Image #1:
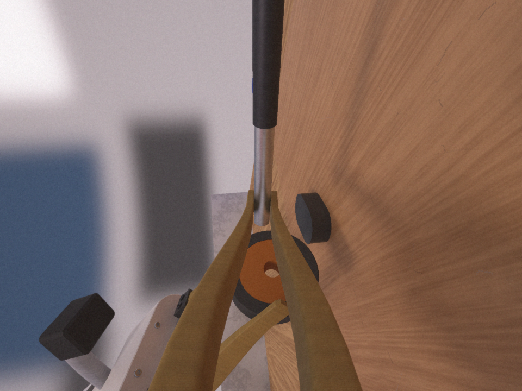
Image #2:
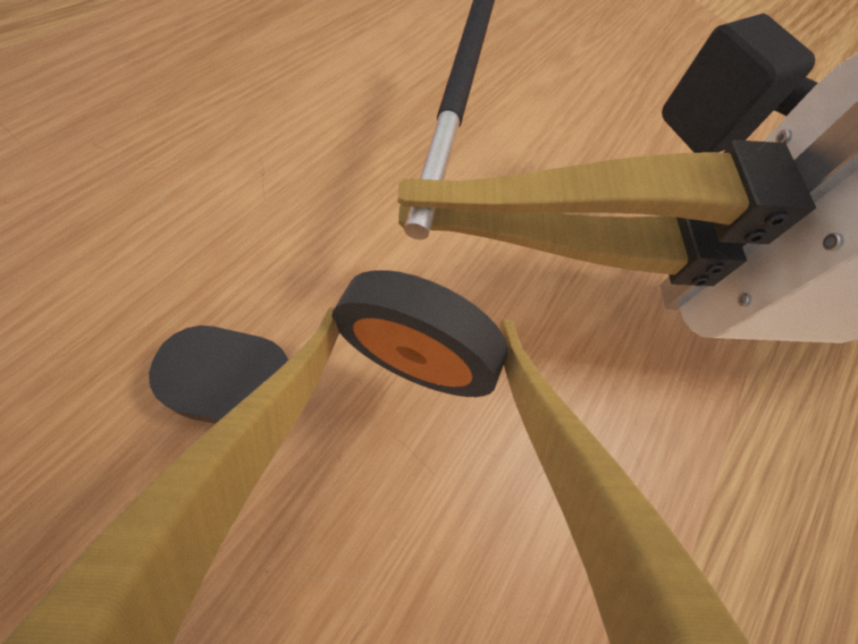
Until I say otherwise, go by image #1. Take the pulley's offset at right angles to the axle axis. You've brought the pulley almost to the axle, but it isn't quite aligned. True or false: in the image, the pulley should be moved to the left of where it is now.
True
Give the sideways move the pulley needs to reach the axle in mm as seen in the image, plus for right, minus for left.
-7 mm
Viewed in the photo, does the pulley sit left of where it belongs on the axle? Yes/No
No
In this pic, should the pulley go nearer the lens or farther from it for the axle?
Farther
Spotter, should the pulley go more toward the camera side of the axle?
No
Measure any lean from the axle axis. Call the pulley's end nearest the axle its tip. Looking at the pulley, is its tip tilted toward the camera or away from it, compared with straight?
toward
